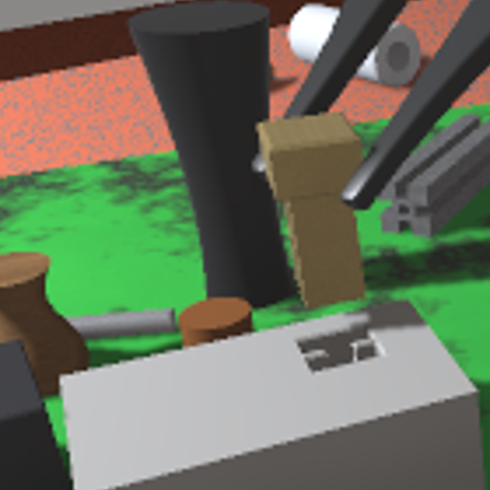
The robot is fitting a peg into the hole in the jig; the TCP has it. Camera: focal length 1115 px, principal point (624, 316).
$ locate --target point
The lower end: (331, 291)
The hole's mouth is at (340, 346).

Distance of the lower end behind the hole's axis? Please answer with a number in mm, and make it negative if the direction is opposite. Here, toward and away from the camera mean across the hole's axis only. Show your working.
Lower end at (331, 291), hole at (340, 346)
Gap along the axis ≈ 8.0 mm
Pushed straight in, it lands at (335, 318)
Its miss has a component of 28.8 px away from the viewer
Scale that way ≈ 1.82 px/mm
Offset = 28.8 / 1.82 = 15.8 mm
=> 15.8
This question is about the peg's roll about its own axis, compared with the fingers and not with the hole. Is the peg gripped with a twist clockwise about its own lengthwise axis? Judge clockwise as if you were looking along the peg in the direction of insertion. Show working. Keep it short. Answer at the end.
Across its lower end, its midline runs from (301, 296) to (360, 285)
Square in the fingers, that would run from (308, 302) to (353, 280)
So it's rolled about 31° clockwise
=> yes
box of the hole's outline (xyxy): [299, 325, 381, 368]
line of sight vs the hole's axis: 61°
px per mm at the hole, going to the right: 4.1
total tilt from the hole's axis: 0°
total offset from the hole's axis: 15.8 mm
